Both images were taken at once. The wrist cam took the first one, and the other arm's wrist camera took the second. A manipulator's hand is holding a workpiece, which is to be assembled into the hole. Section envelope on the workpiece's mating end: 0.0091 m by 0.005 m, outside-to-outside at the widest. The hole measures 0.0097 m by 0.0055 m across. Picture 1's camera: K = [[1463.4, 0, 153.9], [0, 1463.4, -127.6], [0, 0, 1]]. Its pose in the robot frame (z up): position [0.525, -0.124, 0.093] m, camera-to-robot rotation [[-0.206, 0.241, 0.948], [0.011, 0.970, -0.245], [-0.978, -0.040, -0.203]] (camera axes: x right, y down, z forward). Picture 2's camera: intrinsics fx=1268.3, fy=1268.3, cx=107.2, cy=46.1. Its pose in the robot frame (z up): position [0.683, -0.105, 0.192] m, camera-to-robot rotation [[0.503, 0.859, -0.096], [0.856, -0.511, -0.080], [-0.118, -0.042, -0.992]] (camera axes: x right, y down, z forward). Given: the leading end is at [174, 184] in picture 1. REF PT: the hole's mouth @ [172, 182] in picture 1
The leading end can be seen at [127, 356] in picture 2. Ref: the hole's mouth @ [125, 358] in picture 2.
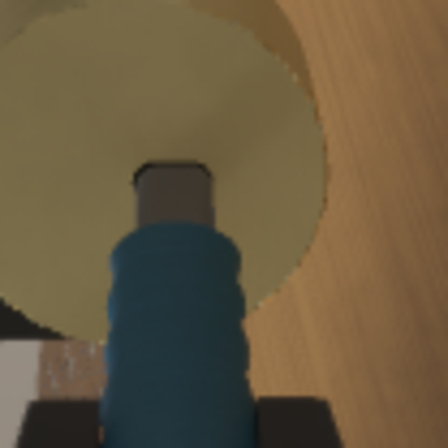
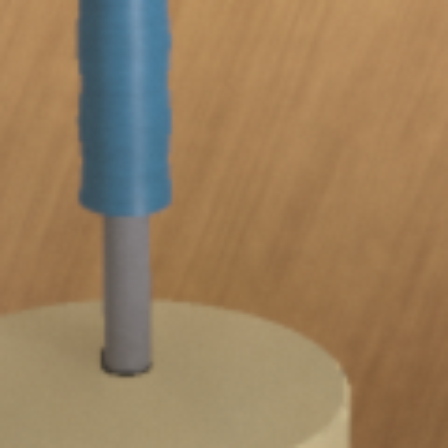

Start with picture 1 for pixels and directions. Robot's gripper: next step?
It's lined up and straight, so slide it straight in.
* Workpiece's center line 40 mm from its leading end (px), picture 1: [177, 390]
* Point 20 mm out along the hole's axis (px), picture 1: [173, 272]
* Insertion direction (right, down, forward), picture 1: [0.01, -0.28, 0.96]
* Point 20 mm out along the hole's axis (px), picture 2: [123, 177]
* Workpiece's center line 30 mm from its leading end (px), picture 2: [124, 82]
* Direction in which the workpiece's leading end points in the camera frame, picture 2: [0.01, 0.99, 0.15]
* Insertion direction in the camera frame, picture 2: [0.02, 0.99, 0.15]
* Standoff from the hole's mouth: 0.2 mm
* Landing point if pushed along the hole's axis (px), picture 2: [127, 357]
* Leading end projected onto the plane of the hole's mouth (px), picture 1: [174, 183]
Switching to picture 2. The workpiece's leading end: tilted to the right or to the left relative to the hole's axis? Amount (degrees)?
0°
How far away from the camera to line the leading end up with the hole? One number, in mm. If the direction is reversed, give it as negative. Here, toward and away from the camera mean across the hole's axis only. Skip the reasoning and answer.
-0.2
